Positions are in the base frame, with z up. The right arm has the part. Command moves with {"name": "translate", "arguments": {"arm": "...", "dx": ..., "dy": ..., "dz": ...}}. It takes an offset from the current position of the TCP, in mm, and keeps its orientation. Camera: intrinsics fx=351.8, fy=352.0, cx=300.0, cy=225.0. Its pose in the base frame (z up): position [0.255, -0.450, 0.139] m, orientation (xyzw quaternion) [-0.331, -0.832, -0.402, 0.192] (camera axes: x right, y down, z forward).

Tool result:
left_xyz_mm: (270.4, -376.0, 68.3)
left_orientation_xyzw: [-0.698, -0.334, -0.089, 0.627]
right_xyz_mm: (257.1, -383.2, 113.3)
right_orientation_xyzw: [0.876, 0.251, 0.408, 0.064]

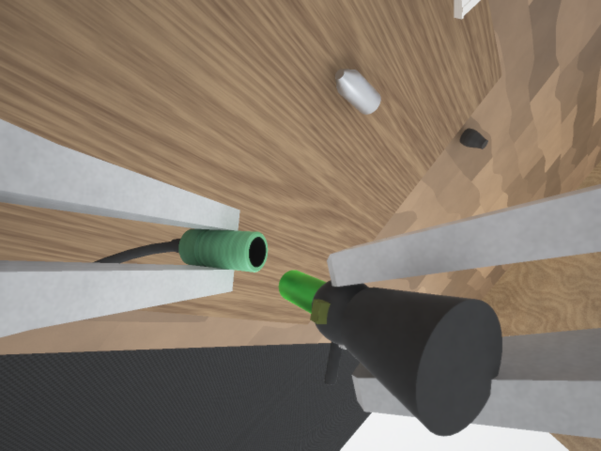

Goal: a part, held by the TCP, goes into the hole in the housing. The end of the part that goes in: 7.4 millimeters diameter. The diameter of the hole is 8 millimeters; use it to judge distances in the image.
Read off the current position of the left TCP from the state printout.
(270.4, -376.0, 68.3)
